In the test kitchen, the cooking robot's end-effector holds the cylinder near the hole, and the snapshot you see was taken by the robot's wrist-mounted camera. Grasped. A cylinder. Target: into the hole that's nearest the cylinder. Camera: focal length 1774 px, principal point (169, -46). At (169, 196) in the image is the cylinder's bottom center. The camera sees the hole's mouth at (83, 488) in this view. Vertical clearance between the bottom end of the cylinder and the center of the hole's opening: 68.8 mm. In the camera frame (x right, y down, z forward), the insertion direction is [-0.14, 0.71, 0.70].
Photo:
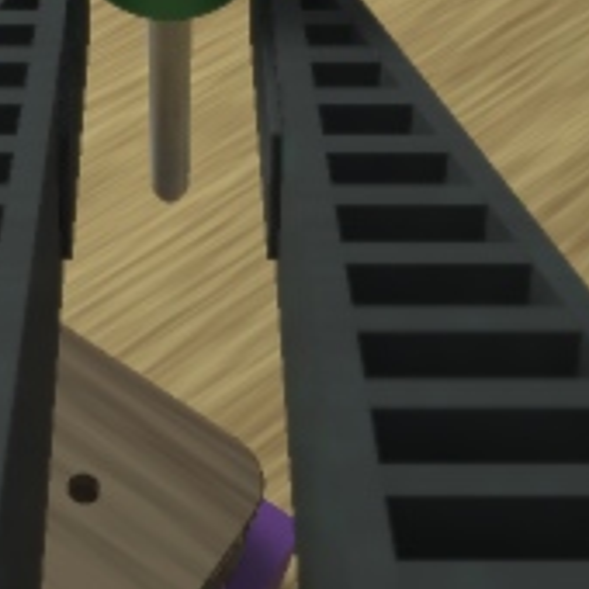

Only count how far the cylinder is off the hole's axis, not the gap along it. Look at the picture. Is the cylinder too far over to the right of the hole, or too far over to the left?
right
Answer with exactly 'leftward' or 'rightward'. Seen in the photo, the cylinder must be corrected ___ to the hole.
leftward
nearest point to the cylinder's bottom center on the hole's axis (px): (149, 174)
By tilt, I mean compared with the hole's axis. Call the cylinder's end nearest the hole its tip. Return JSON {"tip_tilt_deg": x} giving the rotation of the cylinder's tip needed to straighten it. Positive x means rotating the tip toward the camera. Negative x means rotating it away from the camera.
{"tip_tilt_deg": 6}
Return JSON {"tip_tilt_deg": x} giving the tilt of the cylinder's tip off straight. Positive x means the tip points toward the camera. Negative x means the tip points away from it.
{"tip_tilt_deg": -6}
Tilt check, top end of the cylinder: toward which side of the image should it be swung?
Right
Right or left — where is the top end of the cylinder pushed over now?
It is pushed over to the left.
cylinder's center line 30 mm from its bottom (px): (169, 20)
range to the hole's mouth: 25.1 cm
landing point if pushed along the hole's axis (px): (99, 508)
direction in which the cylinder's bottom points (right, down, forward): [0.00, 0.66, 0.75]
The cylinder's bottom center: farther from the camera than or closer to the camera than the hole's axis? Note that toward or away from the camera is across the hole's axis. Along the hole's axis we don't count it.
closer
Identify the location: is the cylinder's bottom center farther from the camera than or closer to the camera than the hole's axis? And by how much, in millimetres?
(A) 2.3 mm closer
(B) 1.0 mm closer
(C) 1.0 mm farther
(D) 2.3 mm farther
A
